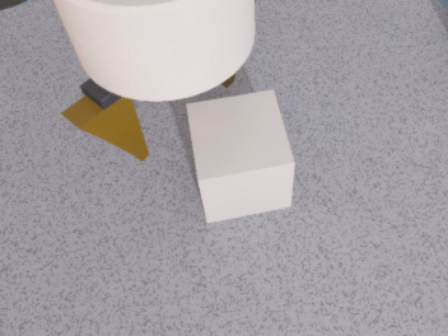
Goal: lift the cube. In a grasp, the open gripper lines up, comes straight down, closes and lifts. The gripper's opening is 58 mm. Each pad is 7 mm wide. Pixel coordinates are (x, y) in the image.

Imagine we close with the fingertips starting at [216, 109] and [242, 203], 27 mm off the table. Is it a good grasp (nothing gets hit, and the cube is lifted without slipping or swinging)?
Yes.
